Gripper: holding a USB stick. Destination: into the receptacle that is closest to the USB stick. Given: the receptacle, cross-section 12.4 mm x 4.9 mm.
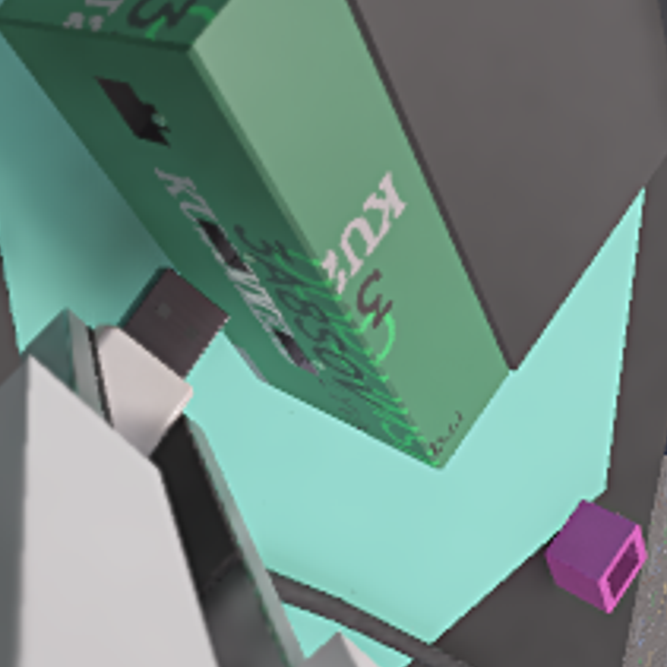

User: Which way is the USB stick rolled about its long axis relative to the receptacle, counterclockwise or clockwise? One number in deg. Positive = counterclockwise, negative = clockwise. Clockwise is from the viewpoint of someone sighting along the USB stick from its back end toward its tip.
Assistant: +31

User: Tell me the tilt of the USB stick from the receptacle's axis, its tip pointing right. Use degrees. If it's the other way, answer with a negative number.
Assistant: -2

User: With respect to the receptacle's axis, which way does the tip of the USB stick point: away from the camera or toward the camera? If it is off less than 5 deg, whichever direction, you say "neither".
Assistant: neither

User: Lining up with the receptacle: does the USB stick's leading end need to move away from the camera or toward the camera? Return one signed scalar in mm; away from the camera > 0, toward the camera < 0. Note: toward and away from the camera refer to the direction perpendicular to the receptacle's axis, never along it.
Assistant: -1
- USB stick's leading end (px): (194, 290)
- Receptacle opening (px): (223, 246)
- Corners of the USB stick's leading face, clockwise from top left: (158, 266), (168, 265), (231, 316), (218, 315)
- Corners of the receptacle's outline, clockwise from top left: (194, 216), (218, 225), (252, 275), (228, 266)
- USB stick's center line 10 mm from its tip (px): (155, 344)
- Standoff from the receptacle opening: 8 mm
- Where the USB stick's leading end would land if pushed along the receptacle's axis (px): (226, 250)
